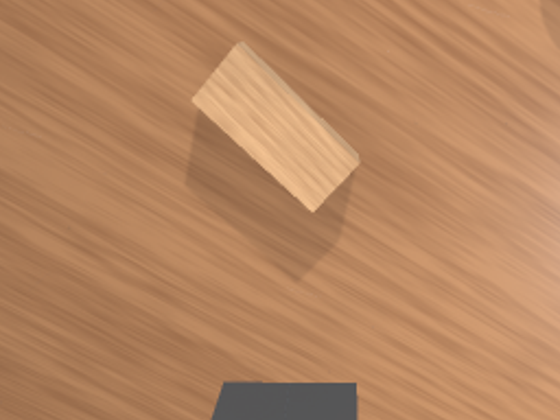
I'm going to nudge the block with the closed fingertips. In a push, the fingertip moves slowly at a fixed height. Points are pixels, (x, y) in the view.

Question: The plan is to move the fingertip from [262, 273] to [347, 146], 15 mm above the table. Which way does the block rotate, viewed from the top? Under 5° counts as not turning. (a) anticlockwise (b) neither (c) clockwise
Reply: a
